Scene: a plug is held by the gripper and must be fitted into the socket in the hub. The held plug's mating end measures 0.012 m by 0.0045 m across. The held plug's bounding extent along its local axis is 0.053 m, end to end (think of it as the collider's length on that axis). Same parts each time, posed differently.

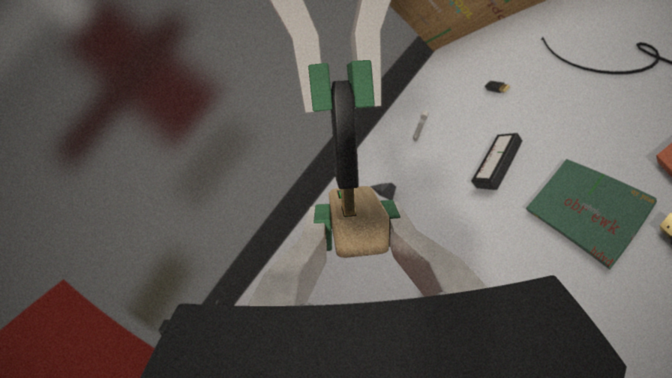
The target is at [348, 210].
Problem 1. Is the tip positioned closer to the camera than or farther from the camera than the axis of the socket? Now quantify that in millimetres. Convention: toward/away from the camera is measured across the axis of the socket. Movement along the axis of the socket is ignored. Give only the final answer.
0.1 mm closer
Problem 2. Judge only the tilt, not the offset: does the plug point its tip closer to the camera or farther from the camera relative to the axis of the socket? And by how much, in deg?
0.0°

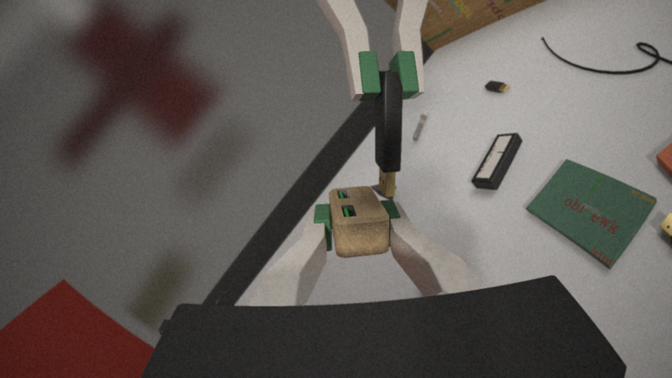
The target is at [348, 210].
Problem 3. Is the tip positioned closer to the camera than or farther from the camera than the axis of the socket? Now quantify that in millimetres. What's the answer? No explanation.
12.5 mm farther
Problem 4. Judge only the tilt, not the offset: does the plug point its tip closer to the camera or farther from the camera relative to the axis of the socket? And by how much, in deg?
4.7° farther

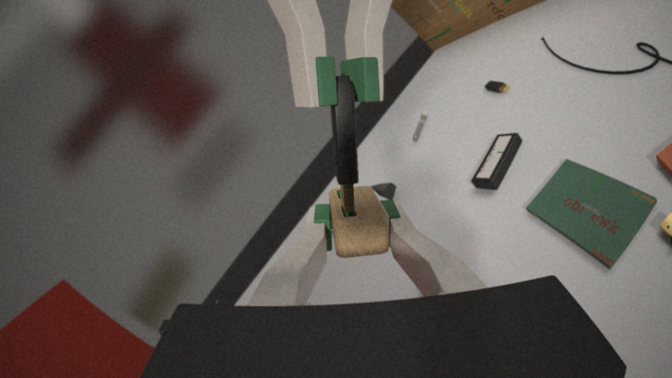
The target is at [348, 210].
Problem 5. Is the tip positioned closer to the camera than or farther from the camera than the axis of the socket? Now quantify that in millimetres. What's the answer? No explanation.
0.0 mm
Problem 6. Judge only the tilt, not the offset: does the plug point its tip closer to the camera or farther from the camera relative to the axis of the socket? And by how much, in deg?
0.0°

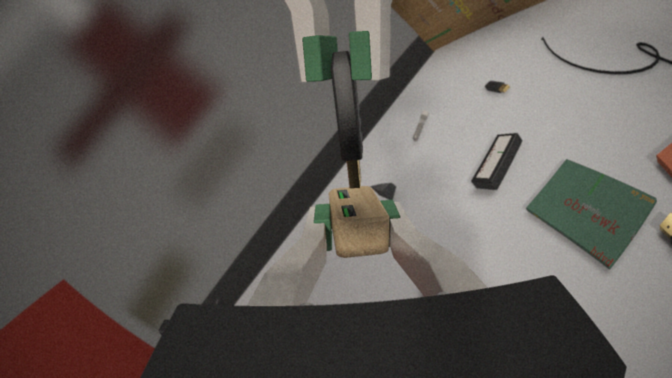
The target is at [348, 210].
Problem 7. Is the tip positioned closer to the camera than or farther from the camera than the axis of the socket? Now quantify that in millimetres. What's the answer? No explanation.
2.1 mm farther
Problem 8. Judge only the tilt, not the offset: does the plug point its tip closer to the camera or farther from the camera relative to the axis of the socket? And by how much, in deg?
3.6° farther

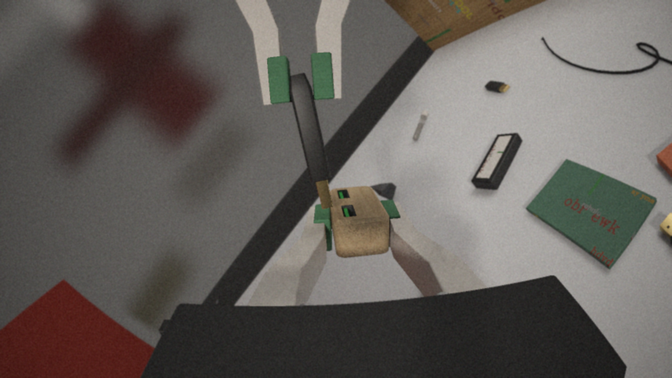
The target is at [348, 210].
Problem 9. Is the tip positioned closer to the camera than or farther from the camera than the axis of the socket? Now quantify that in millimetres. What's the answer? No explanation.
0.5 mm closer
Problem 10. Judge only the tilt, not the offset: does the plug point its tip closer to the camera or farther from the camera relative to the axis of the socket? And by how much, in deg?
0.0°

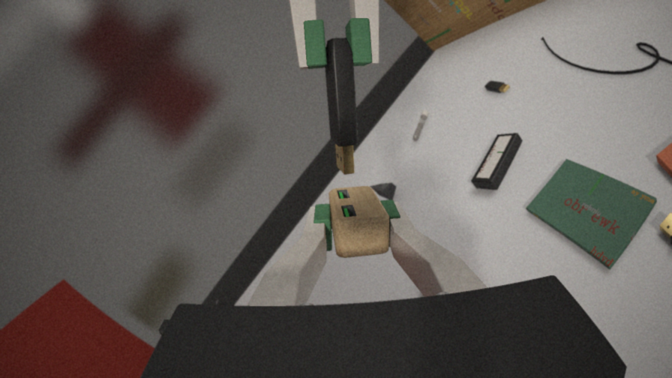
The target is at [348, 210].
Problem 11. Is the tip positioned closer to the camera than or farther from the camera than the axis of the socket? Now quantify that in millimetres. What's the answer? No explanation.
3.9 mm farther
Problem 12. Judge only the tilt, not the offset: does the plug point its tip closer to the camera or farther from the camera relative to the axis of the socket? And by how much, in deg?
3.2° farther
